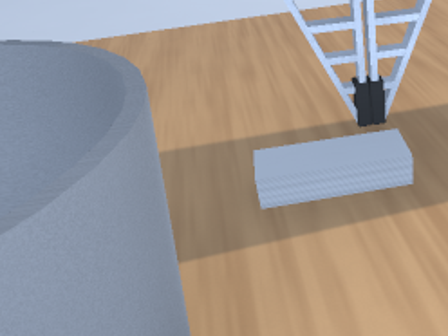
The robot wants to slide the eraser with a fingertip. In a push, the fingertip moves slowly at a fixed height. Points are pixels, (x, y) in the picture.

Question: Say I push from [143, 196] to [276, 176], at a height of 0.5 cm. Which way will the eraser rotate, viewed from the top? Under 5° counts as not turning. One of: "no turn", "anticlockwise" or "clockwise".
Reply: no turn
